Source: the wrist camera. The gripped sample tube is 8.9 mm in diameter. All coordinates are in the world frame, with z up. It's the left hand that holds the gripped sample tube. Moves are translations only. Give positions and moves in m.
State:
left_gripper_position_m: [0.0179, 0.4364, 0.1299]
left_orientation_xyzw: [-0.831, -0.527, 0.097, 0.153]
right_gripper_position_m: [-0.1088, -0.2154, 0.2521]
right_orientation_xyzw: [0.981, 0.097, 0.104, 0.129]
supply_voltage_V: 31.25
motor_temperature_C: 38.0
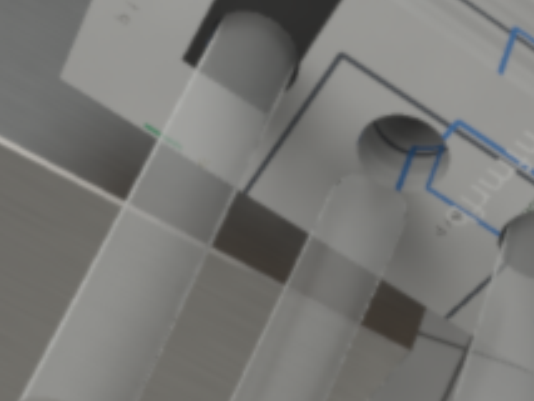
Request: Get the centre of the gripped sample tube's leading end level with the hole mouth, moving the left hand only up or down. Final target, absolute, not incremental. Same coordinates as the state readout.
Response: [0.0179, 0.4364, 0.1273]

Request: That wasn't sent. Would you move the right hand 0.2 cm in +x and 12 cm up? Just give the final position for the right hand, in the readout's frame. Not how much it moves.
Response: [-0.1068, -0.2154, 0.3721]
